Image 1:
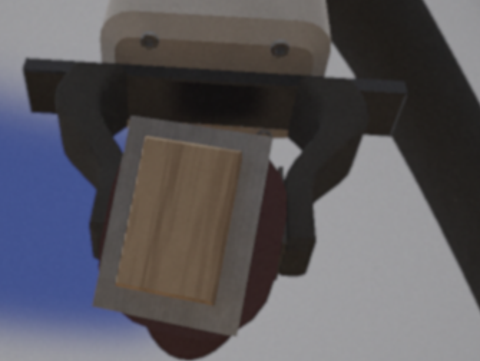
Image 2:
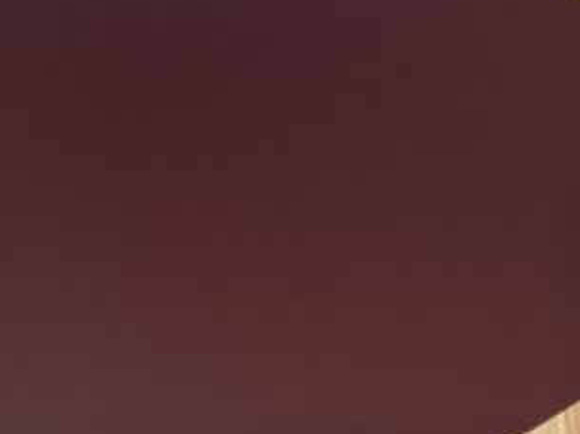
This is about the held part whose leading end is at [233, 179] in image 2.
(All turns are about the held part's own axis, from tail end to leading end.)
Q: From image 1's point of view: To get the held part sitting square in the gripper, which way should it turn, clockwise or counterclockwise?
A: Counterclockwise
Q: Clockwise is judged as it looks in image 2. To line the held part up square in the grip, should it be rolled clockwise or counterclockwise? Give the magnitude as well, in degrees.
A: Clockwise, 7°
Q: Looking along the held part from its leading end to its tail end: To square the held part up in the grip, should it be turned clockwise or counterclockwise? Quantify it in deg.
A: Counterclockwise, 7°
